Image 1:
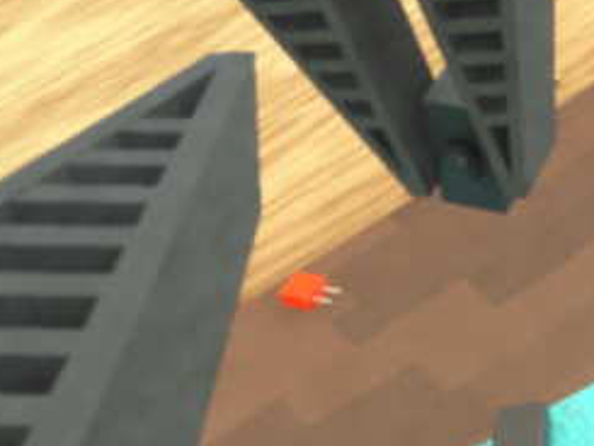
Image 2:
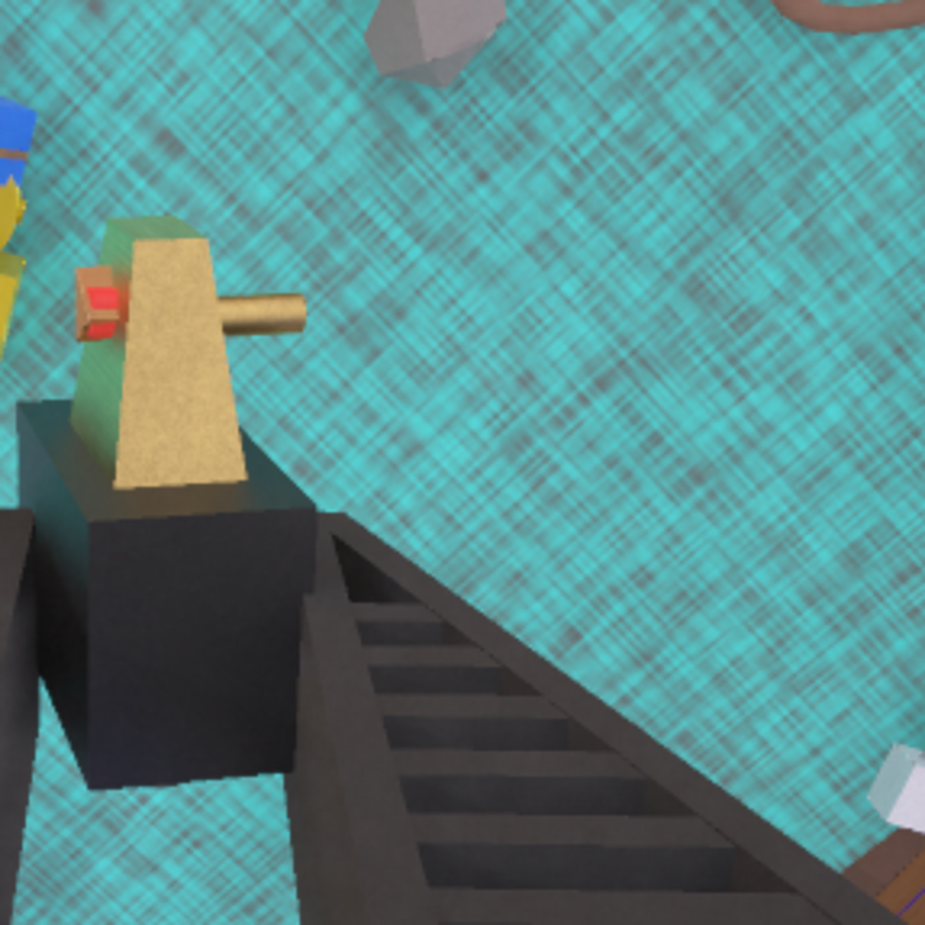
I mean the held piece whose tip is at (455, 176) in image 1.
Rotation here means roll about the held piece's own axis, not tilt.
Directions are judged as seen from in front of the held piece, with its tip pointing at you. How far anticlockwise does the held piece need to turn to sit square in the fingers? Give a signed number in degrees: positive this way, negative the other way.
+13
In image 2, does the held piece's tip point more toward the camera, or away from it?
away
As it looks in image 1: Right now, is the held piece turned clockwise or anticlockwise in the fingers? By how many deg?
13 degrees clockwise
